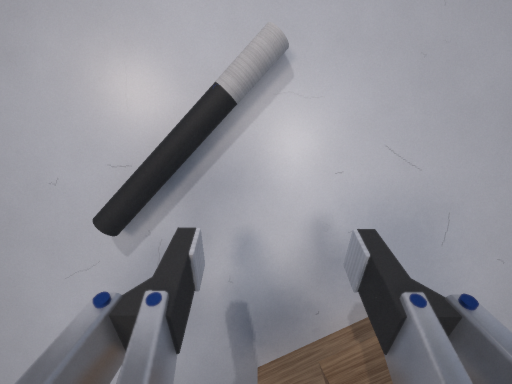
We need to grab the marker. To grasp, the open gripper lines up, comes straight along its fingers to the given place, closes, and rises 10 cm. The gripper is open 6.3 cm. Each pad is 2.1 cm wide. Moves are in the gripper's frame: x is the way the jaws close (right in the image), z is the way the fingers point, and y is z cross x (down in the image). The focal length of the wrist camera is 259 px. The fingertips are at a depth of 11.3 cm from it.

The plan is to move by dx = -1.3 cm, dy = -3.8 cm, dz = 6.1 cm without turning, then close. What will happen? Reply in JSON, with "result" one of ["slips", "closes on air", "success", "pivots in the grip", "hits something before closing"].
{"result": "hits something before closing"}

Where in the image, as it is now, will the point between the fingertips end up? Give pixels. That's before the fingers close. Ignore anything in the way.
[247, 119]
